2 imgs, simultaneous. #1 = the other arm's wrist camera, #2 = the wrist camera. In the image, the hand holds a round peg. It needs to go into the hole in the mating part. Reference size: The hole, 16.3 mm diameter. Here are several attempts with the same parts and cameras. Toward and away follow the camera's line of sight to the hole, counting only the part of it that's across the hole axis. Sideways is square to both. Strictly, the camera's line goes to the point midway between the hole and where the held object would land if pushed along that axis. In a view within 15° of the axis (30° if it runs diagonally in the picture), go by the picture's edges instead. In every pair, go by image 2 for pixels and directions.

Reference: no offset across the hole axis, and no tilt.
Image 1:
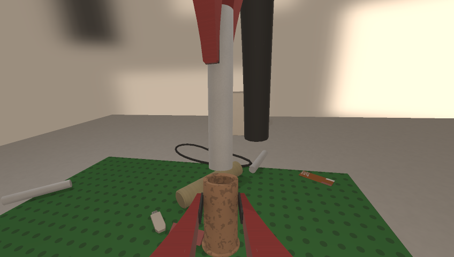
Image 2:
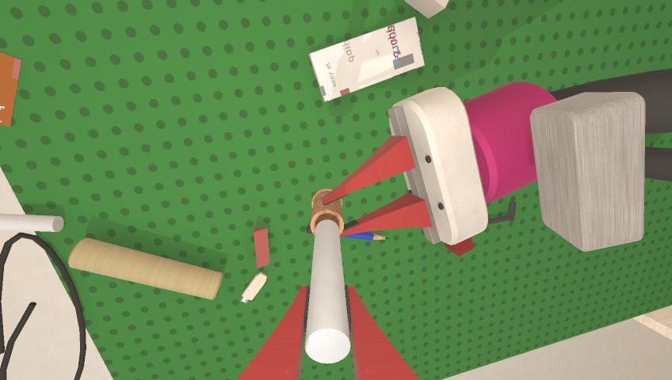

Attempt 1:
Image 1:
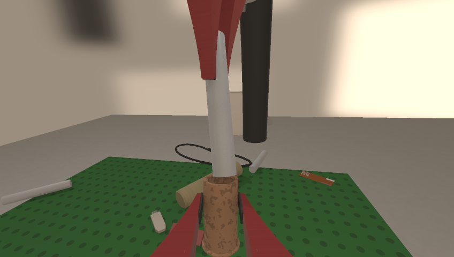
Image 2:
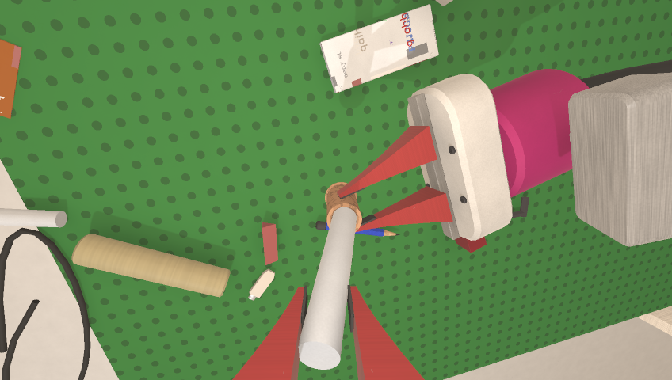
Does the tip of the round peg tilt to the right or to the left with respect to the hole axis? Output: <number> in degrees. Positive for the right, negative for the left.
+10

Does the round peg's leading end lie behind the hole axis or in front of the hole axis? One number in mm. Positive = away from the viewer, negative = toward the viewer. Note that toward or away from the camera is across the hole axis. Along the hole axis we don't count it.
-3
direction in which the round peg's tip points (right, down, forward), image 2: [0.15, -0.47, 0.87]

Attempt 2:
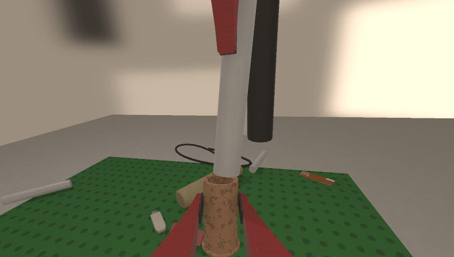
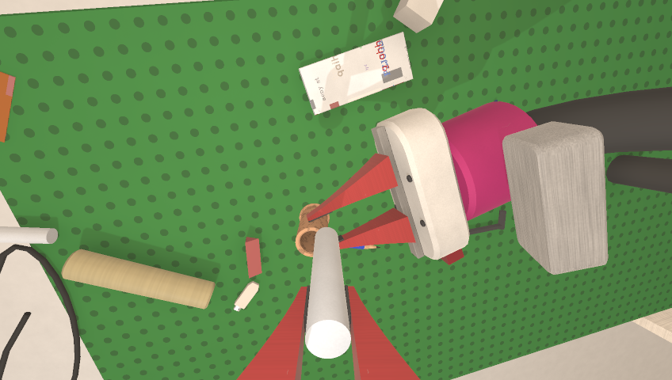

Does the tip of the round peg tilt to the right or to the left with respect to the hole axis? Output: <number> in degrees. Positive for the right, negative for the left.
0

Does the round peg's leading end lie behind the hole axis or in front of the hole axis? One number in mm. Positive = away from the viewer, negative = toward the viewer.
-8
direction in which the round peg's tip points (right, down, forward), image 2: [-0.02, -0.25, 0.97]

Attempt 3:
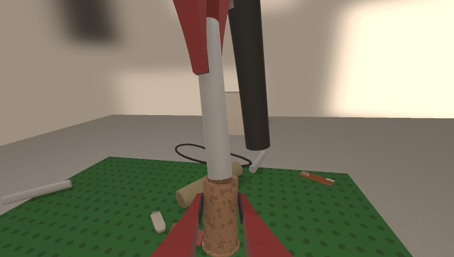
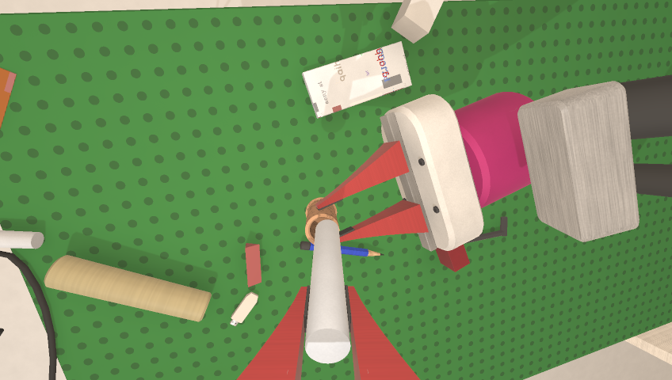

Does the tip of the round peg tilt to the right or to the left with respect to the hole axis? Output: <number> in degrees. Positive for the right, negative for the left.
+2

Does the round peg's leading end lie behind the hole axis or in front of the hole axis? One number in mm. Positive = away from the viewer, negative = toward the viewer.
-1
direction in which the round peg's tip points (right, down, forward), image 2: [-0.01, -0.33, 0.94]

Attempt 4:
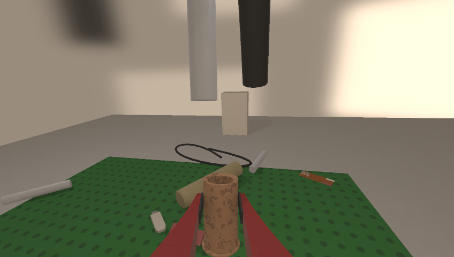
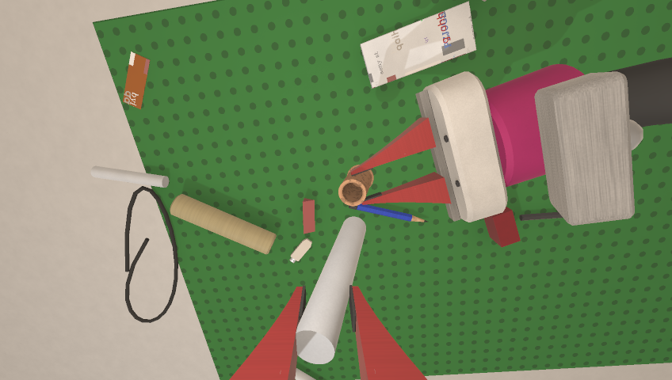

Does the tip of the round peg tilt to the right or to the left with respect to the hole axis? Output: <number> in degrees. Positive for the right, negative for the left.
-1

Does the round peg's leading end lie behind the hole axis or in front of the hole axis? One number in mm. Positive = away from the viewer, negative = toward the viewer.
+2
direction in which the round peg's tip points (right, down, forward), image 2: [0.23, -0.37, 0.90]

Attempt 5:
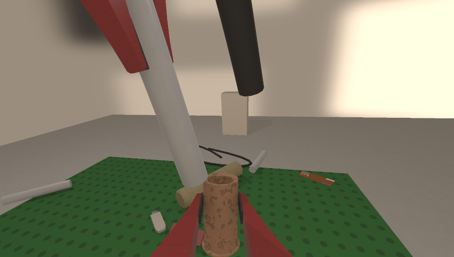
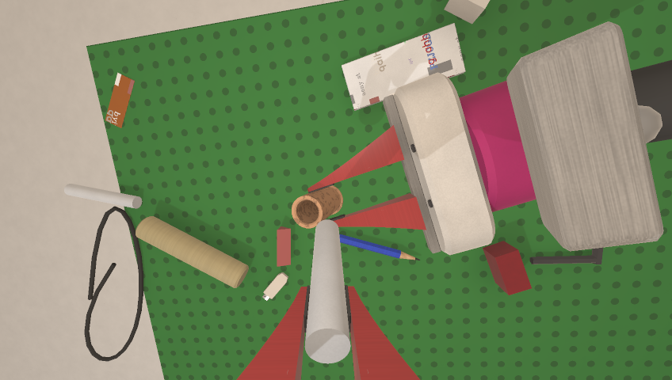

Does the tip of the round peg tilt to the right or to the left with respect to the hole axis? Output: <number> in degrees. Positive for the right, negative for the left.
-19

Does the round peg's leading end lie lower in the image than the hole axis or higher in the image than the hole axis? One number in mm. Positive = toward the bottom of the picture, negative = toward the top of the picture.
+10
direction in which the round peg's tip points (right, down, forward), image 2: [-0.01, -0.33, 0.94]
